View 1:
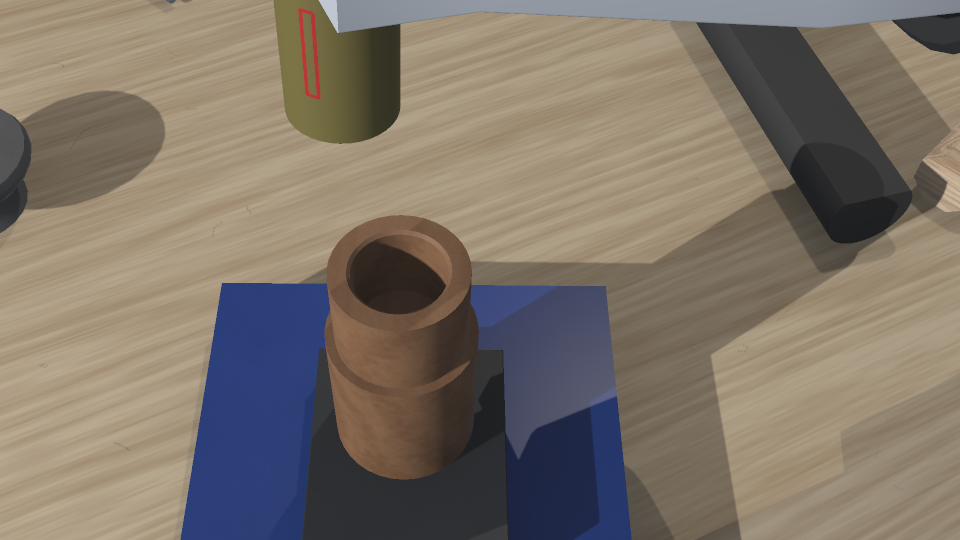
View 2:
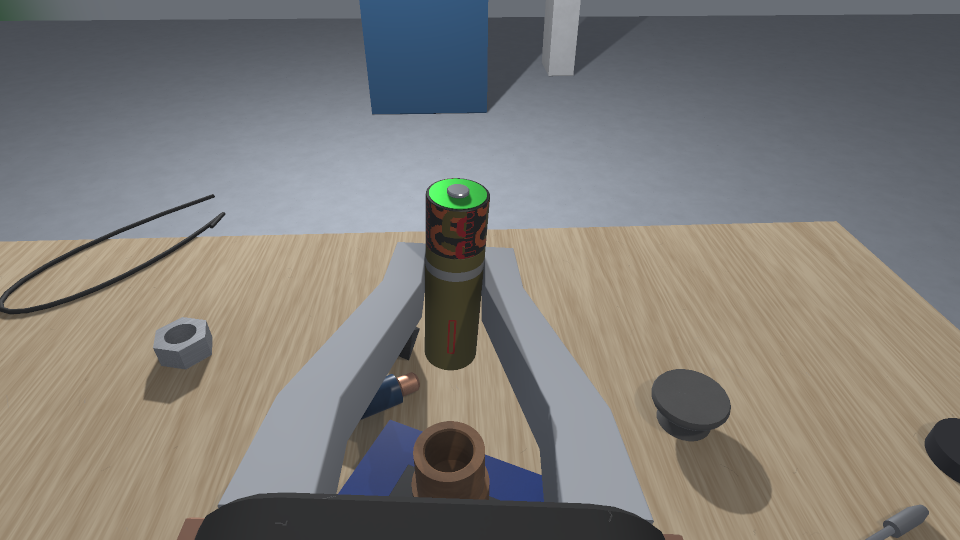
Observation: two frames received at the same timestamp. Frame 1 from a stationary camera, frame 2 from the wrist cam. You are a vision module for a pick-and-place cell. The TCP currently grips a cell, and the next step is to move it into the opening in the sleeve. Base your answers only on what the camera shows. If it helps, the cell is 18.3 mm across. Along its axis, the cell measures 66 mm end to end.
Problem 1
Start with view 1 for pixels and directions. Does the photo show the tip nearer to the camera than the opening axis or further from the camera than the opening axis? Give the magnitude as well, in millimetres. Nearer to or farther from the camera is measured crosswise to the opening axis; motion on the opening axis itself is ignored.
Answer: Nearer, 1.0 mm

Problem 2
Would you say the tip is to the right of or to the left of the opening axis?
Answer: Left

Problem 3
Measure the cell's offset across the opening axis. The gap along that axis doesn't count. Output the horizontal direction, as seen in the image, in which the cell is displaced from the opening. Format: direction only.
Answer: left

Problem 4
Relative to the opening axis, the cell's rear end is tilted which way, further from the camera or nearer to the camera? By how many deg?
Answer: Further, 4°
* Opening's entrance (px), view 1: (399, 270)
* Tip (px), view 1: (343, 107)
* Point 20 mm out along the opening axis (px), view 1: (396, 203)
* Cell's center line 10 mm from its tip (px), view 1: (340, 56)
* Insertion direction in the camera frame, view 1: [-0.03, 0.60, 0.80]
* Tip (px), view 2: (450, 351)
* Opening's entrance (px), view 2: (449, 449)
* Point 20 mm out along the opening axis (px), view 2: (447, 416)
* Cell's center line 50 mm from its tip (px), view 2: (456, 236)
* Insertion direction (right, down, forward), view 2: [0.00, 0.81, 0.58]
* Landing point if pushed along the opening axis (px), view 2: (453, 433)
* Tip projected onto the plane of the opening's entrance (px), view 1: (359, 277)
